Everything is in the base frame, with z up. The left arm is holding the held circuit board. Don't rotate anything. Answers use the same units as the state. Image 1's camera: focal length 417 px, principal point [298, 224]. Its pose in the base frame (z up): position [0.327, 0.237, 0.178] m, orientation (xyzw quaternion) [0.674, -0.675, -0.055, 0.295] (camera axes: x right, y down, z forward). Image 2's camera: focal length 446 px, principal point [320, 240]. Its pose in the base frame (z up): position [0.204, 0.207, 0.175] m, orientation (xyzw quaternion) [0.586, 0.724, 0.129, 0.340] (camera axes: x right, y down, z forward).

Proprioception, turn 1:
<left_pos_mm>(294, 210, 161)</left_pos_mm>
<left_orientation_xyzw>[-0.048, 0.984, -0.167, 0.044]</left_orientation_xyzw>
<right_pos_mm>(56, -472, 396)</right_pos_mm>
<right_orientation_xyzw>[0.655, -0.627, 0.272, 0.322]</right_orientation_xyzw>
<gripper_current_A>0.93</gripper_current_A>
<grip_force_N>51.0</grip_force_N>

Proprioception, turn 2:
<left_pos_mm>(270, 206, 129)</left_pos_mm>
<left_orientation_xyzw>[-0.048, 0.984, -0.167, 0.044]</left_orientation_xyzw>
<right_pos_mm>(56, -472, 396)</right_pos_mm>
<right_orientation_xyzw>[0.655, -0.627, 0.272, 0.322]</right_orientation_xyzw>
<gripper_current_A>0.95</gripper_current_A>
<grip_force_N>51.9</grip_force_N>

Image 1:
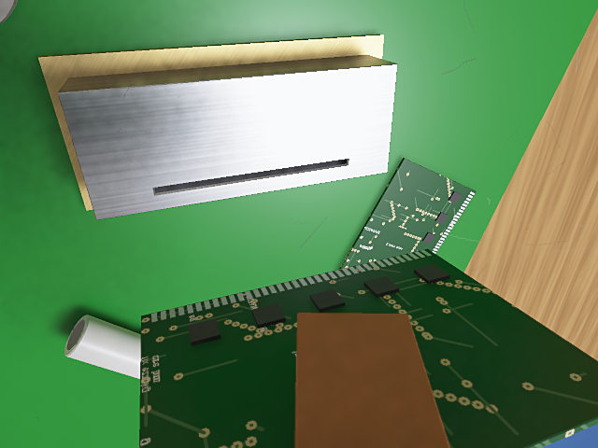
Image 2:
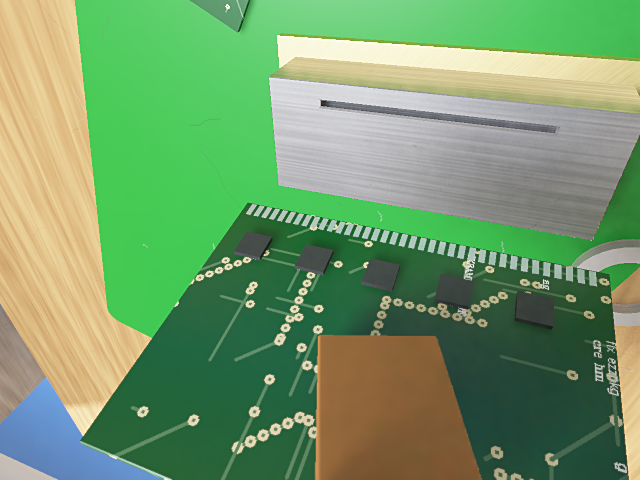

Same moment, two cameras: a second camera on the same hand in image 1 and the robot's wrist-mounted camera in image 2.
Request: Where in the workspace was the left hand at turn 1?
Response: (294, 210, 161)

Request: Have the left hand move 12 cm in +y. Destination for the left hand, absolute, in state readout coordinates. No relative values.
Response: (270, 326, 129)
